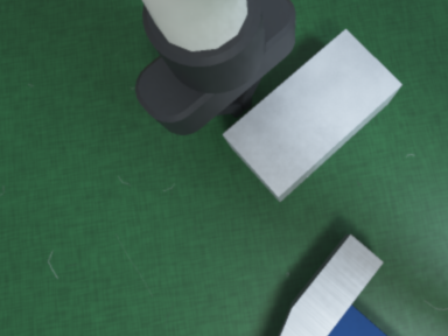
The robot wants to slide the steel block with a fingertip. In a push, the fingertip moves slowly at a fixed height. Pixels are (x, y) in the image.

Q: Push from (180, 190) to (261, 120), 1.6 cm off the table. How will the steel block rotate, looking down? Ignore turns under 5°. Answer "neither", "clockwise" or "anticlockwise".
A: clockwise
